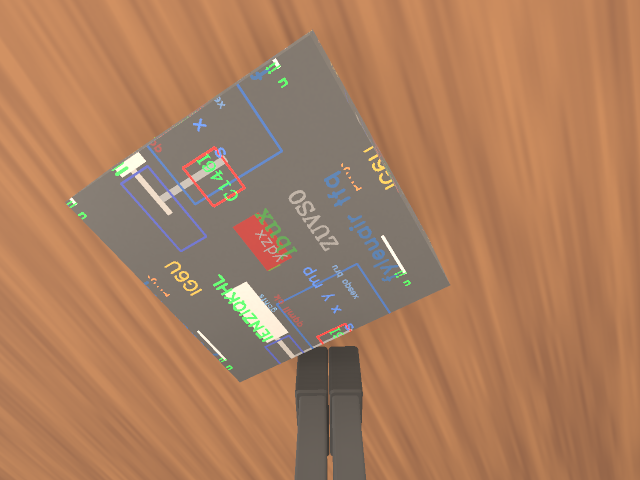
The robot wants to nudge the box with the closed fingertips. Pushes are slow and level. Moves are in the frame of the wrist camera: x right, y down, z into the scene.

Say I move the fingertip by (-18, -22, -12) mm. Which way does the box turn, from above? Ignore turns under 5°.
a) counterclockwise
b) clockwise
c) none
b

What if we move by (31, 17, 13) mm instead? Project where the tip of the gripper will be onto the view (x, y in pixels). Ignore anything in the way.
(424, 418)

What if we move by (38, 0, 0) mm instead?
(461, 378)
